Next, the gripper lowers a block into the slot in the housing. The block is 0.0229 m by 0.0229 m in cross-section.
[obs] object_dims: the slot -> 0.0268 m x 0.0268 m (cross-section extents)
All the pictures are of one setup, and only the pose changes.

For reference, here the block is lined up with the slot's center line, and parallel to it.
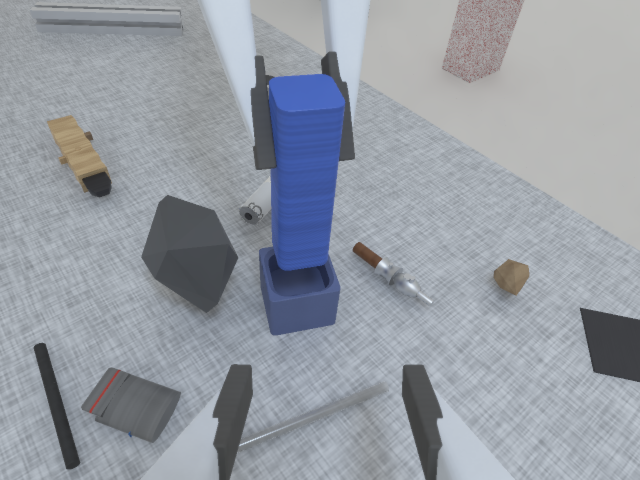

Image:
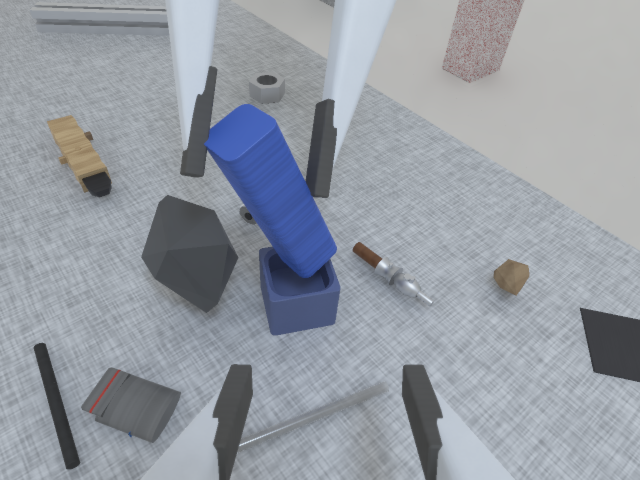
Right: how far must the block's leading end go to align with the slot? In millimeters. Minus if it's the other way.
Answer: -4
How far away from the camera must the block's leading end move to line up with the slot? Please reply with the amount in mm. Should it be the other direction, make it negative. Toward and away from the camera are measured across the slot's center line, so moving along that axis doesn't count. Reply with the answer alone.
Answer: -6
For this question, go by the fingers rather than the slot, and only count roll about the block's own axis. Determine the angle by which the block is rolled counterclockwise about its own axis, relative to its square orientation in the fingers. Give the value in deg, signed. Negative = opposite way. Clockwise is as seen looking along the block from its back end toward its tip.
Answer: 28
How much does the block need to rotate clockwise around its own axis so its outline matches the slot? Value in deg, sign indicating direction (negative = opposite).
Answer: 26
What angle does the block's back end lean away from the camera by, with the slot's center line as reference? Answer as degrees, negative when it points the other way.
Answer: -8
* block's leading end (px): [308, 252]
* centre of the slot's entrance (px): [298, 268]

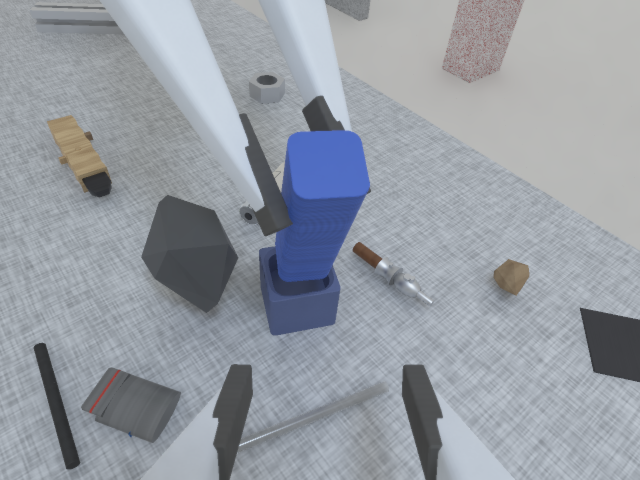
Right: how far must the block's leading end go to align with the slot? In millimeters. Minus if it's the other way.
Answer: -1
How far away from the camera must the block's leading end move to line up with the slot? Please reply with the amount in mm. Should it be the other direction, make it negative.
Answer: 5
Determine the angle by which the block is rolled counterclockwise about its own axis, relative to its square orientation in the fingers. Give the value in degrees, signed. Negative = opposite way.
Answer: -25
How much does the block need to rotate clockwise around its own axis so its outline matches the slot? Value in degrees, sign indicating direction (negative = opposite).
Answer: -5
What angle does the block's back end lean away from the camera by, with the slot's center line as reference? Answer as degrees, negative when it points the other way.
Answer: -21
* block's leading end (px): [302, 256]
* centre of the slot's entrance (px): [298, 268]

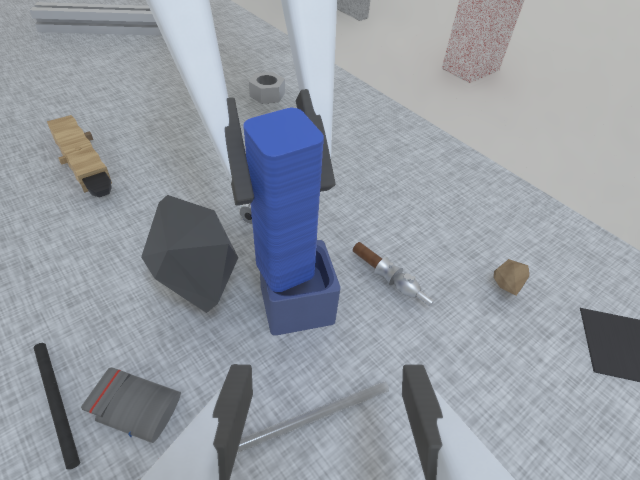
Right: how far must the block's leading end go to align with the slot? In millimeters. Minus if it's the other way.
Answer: 6
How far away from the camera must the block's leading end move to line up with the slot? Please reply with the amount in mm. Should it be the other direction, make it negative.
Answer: 1
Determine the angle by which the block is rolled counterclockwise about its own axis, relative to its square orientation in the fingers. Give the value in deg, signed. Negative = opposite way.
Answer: 12
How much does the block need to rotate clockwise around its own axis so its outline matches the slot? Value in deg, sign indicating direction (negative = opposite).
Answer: 15
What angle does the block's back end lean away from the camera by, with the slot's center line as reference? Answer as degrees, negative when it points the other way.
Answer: -3
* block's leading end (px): [285, 268]
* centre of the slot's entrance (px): [298, 268]

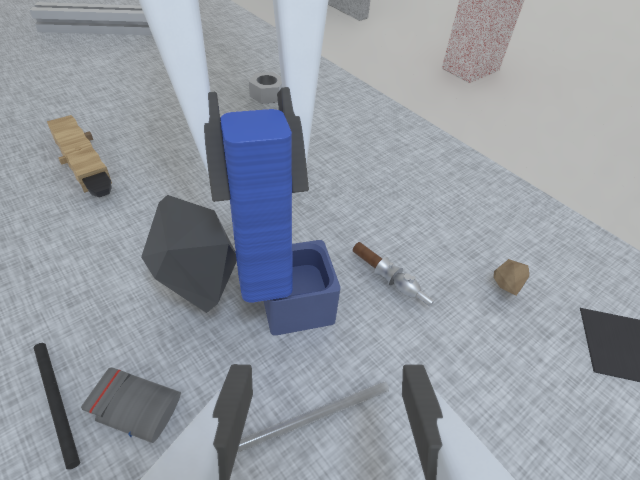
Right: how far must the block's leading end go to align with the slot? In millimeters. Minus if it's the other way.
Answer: 16
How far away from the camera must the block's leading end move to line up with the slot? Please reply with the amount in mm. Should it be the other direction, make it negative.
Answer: 9
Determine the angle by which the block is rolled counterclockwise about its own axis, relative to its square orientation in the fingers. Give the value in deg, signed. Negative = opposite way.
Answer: 0
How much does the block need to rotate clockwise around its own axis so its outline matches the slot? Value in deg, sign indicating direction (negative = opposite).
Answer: -1
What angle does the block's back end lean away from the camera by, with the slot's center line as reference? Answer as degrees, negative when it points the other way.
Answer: 6
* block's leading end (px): [264, 281]
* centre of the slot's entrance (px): [298, 268]

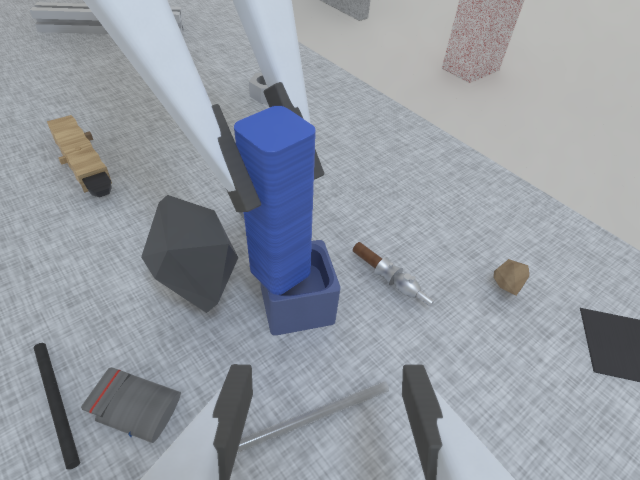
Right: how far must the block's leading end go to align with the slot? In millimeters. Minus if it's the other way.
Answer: 9
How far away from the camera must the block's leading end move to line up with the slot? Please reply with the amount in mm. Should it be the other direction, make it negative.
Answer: 2
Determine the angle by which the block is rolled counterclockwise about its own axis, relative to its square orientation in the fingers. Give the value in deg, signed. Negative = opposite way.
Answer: 3
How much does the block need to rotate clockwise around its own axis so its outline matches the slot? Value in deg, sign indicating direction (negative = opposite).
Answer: 27
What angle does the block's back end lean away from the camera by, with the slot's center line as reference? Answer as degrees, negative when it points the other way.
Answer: 0
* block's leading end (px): [280, 270]
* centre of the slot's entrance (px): [298, 268]

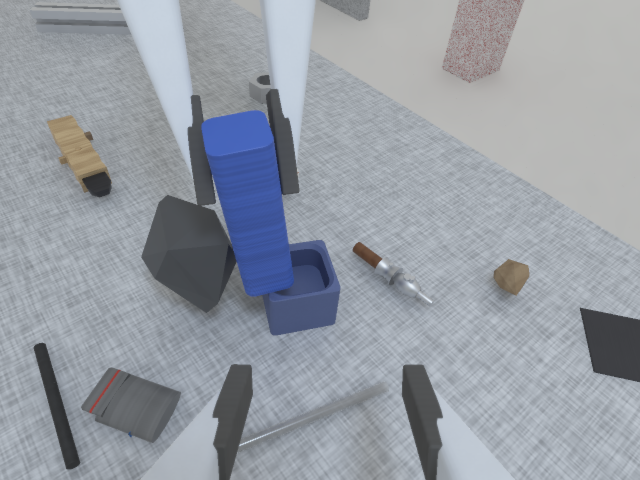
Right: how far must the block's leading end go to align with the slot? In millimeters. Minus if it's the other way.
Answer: 15
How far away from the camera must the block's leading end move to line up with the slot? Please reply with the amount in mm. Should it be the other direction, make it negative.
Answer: 4
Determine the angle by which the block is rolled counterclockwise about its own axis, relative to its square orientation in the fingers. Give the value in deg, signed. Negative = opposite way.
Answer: 0
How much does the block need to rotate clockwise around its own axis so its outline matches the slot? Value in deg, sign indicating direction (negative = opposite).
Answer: 1
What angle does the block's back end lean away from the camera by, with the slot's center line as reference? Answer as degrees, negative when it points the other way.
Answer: -1
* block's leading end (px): [266, 273]
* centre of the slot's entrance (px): [298, 268]

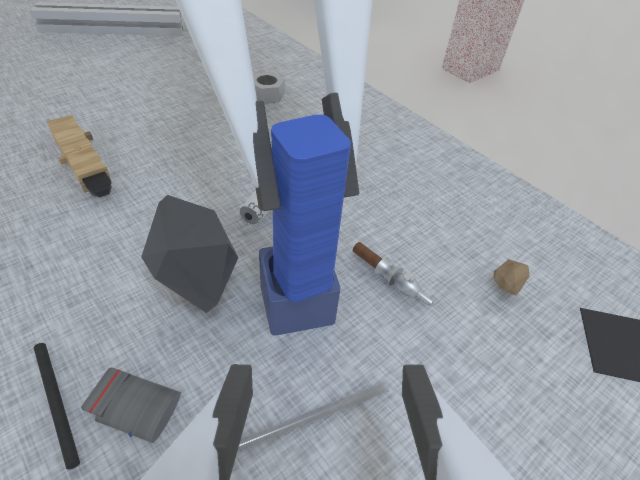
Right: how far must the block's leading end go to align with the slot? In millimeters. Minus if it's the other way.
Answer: -2
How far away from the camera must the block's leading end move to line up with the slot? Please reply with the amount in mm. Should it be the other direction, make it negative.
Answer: 7
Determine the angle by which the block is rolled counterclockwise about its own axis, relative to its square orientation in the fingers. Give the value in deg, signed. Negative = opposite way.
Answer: 9
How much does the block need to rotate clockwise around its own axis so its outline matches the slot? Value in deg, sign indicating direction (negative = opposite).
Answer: 12
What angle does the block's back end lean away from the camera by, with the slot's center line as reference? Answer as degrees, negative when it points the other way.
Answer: 0
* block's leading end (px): [302, 278]
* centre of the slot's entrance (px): [298, 268]
